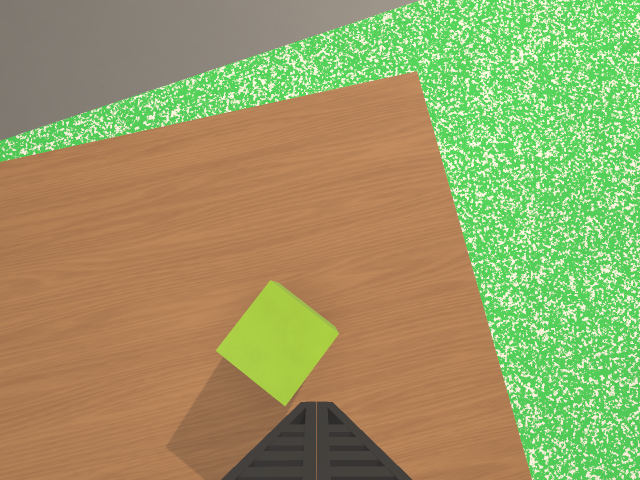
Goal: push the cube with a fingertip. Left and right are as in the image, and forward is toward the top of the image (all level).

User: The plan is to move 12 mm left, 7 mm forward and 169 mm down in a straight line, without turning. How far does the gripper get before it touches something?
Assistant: About 138 mm
